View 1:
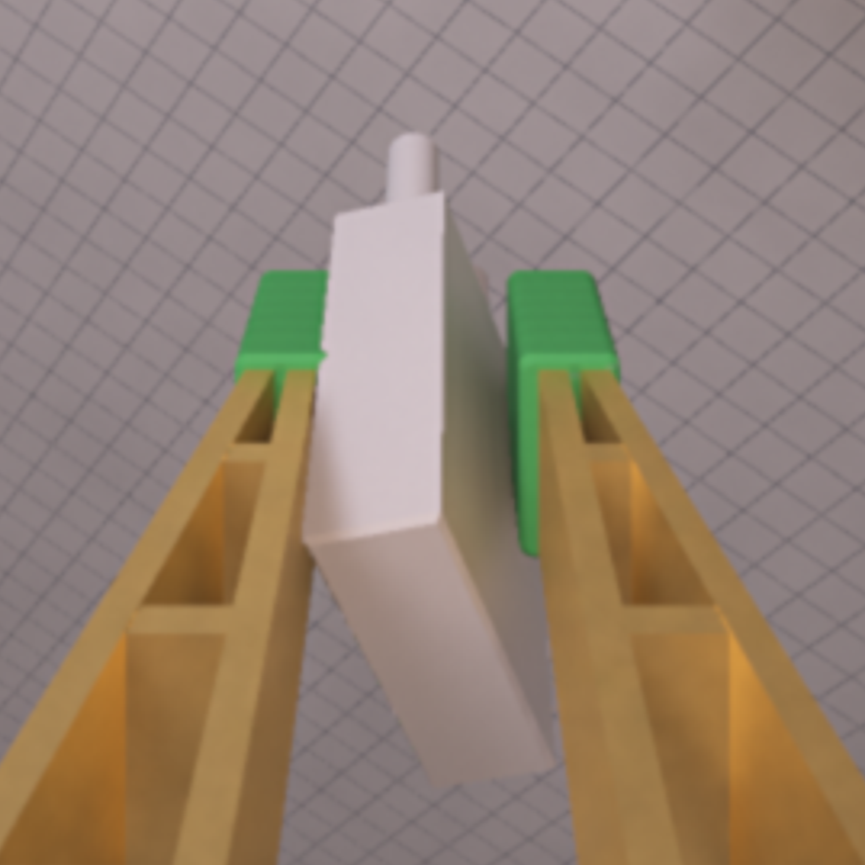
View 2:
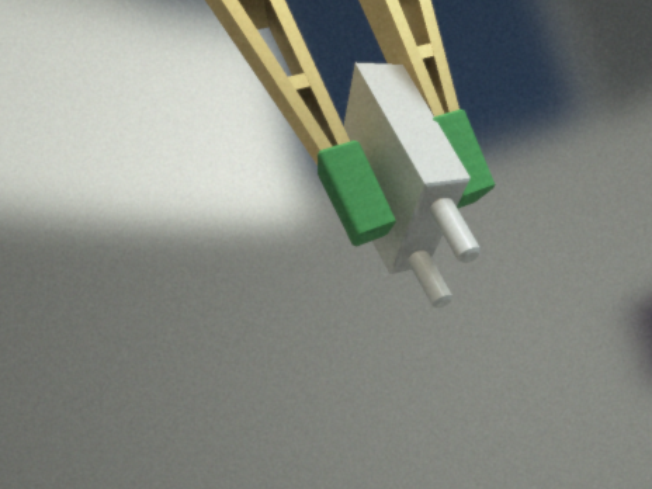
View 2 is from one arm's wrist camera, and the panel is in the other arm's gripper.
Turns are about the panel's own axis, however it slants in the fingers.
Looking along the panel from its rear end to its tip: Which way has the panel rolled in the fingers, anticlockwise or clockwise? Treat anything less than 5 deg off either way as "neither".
Anticlockwise
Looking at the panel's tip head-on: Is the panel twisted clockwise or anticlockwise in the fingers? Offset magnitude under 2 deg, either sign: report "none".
Clockwise
